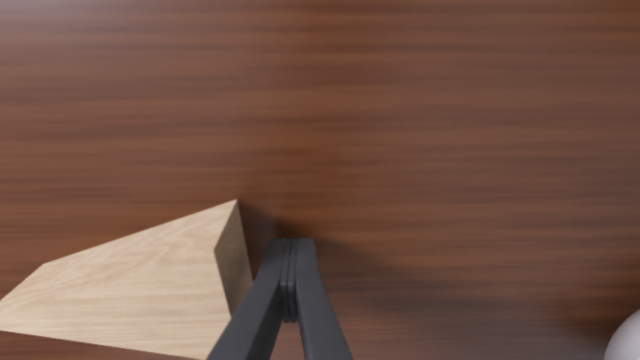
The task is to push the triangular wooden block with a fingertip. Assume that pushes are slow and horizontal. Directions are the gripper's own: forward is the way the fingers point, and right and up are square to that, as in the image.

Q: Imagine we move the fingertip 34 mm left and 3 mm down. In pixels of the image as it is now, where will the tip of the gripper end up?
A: (218, 263)

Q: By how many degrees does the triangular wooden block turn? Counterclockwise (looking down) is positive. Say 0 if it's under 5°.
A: 0
